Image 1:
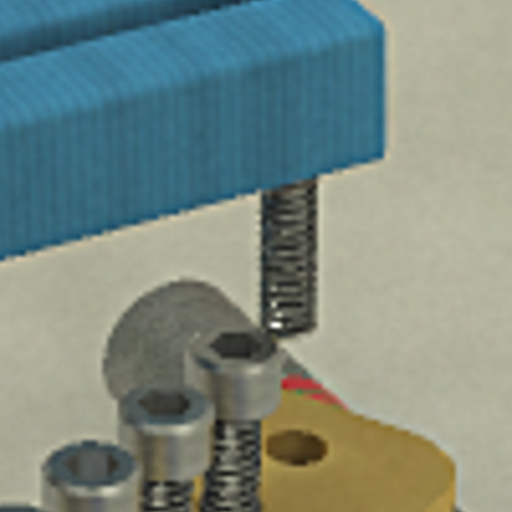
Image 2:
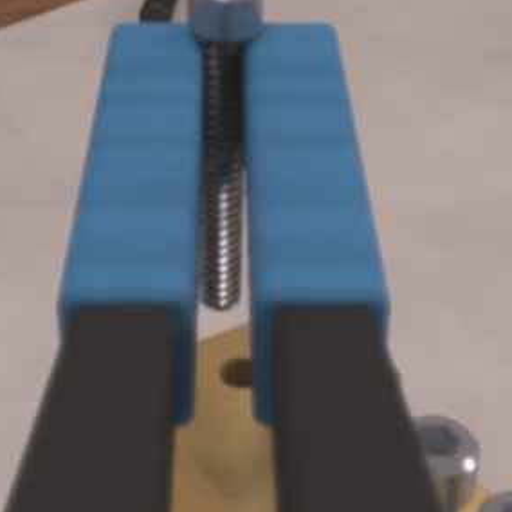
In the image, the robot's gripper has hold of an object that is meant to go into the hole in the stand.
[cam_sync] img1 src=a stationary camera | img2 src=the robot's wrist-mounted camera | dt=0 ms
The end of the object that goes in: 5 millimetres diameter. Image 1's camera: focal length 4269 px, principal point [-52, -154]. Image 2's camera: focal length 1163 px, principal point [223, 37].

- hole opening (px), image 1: [295, 447]
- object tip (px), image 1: [287, 327]
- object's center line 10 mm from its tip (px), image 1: [288, 225]
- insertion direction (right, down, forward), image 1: [0.00, 0.91, 0.41]
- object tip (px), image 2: [220, 299]
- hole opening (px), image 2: [242, 373]
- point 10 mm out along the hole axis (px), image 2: [242, 302]
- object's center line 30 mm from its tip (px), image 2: [224, 65]
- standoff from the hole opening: 10.3 mm
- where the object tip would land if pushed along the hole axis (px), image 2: [220, 372]
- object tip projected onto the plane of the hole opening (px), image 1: [283, 432]
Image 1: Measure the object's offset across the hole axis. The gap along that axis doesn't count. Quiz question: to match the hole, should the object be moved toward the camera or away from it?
Toward it
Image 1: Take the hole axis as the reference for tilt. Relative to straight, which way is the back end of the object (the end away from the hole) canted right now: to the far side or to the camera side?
Camera side
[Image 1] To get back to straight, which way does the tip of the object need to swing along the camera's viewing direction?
Toward the camera
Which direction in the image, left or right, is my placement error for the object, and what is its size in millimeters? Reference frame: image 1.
Left, 1.1 mm
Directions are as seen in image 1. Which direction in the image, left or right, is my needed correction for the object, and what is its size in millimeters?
Right, 1.1 mm
